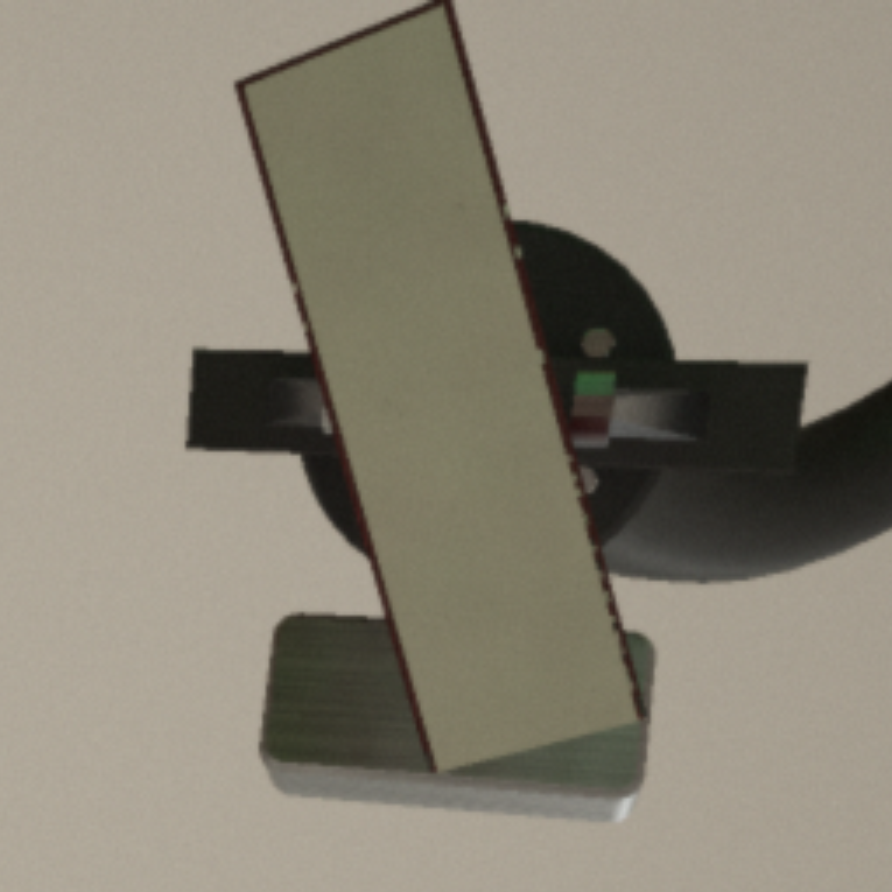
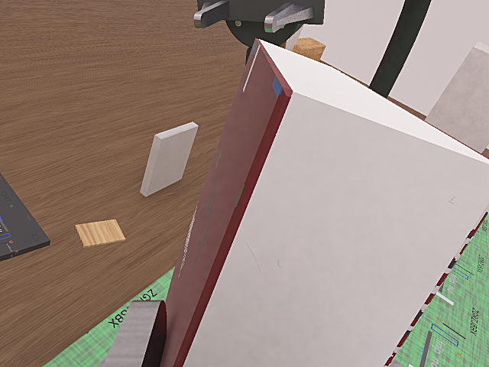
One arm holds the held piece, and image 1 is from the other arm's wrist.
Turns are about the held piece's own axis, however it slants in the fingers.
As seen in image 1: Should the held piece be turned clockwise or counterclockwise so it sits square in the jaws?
clockwise
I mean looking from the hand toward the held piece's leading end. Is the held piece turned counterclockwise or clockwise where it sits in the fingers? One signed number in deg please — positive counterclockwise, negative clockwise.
-21
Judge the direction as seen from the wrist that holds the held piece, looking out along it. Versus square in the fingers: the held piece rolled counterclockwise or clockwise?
clockwise
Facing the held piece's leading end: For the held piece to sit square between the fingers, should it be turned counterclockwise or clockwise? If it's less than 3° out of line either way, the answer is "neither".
clockwise
